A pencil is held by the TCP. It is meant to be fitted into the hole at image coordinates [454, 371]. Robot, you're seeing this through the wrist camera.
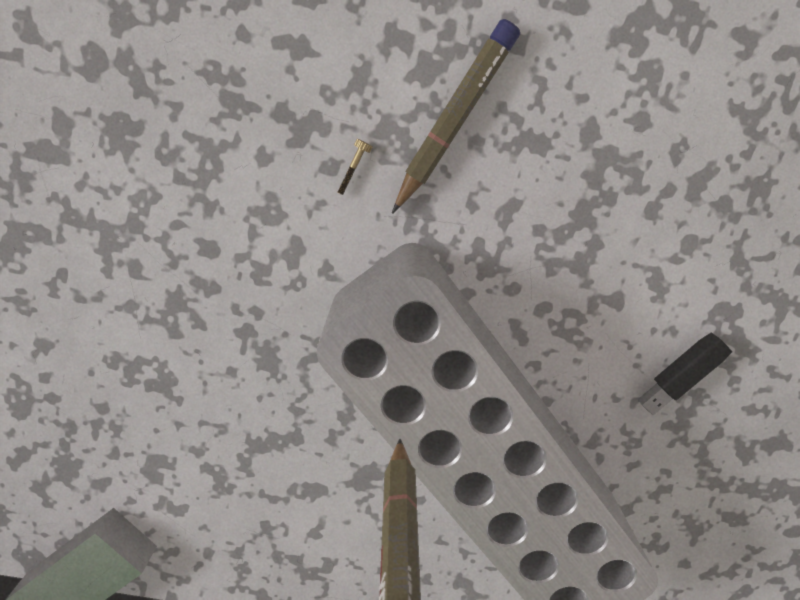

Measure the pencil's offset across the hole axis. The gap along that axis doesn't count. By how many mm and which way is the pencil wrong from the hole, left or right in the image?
21.6 mm left

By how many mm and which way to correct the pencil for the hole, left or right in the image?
21.6 mm right

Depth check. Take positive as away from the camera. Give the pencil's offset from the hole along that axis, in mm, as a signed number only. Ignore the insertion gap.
+10.7

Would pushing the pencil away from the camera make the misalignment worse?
Yes

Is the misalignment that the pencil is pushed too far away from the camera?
Yes
